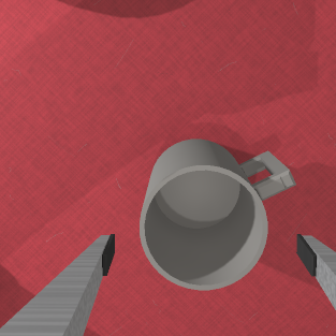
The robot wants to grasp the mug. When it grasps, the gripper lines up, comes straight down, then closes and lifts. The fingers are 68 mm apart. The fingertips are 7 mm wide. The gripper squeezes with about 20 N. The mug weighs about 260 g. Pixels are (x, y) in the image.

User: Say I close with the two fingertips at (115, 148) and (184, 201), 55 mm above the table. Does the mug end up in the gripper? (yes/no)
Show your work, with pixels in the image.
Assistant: Way in: clear.
The fingers overlap it by 42 mm from their tips.
Width at the pads: 4 mm
Once gripped, the pads press on it head-on.
Weight: about 260 g
Center of mass: (205, 197), 45 mm horizontally from the middle of where it's gripped
The pads can hold that.
Answer: yes
